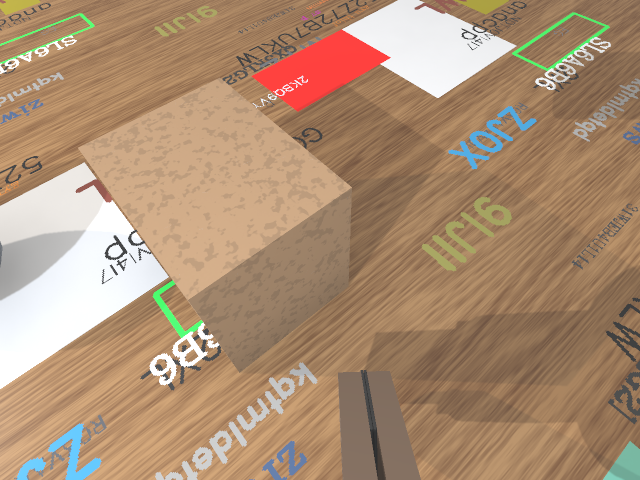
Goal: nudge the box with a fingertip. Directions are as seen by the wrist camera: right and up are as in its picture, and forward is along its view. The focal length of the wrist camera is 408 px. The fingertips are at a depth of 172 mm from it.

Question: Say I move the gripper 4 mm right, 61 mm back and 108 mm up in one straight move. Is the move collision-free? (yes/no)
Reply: yes

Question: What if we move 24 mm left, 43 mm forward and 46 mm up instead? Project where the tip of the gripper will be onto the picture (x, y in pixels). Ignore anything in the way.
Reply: [309, 275]

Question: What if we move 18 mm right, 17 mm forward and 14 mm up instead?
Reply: [399, 350]

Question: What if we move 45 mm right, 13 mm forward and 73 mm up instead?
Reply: [460, 221]
